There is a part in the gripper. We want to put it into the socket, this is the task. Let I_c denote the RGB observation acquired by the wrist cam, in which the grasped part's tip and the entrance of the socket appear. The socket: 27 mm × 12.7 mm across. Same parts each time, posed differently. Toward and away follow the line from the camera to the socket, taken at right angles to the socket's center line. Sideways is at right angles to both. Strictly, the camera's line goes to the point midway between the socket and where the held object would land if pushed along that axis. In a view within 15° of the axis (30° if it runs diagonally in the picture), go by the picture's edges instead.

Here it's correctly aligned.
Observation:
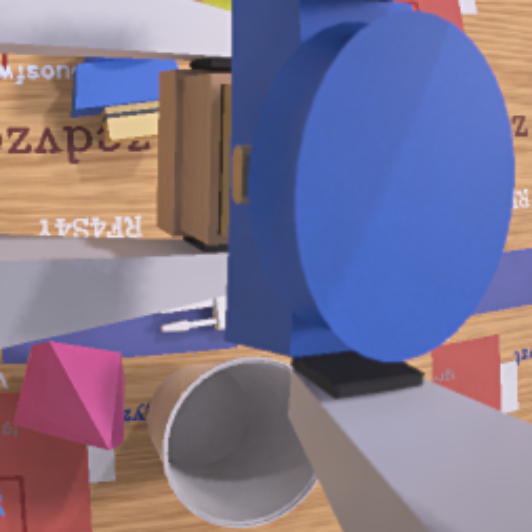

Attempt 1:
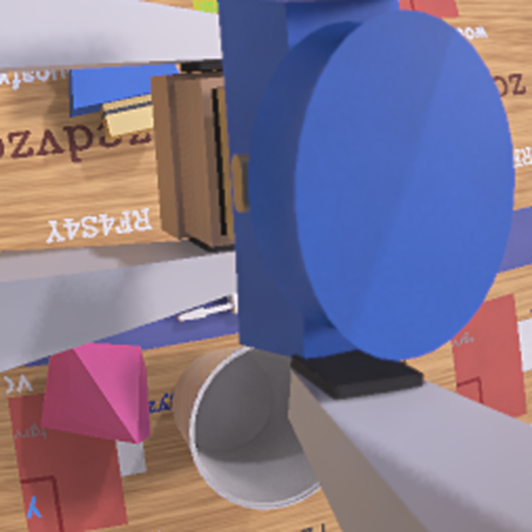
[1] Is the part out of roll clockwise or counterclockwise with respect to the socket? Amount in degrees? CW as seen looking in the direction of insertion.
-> 0.0°
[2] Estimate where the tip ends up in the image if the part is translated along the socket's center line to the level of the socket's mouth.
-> [249, 158]

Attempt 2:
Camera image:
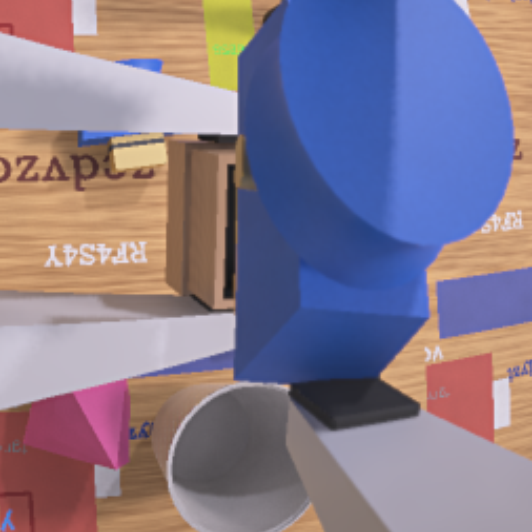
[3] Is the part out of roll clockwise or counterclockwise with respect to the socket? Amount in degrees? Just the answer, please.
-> 10.0° clockwise
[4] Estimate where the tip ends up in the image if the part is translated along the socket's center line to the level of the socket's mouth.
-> [235, 233]

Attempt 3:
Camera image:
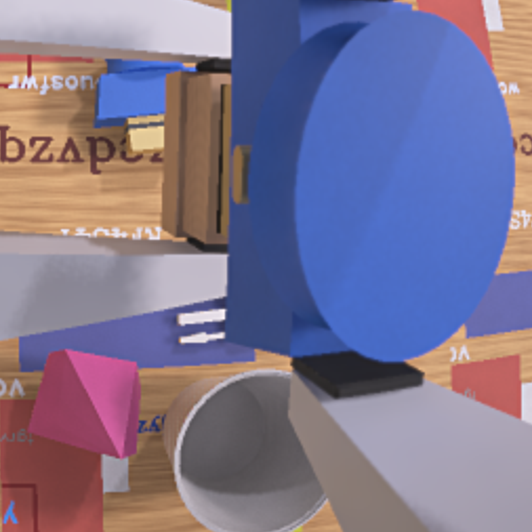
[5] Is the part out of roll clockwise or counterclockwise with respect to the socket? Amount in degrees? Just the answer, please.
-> 1.2° counterclockwise
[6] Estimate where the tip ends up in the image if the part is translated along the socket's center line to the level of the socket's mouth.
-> [252, 159]

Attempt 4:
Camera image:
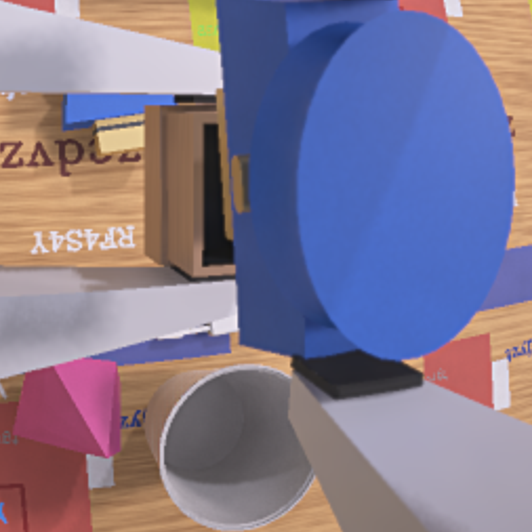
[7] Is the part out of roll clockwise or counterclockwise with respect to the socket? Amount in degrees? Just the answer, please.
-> 4.2° counterclockwise
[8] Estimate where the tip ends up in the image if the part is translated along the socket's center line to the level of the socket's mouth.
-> [239, 157]
